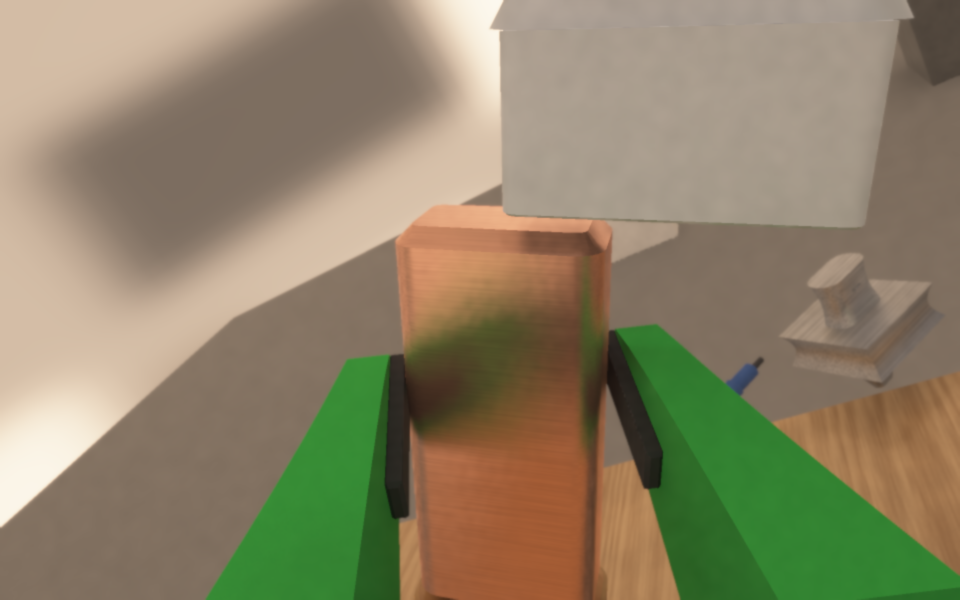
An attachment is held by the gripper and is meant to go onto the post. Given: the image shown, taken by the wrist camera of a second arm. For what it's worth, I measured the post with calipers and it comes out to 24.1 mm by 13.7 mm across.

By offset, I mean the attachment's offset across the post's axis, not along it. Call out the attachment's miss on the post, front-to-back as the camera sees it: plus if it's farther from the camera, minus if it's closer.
-2.5 mm
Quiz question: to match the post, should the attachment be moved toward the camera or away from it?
Away from it
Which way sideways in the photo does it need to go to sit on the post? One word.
left
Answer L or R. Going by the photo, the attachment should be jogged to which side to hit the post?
L
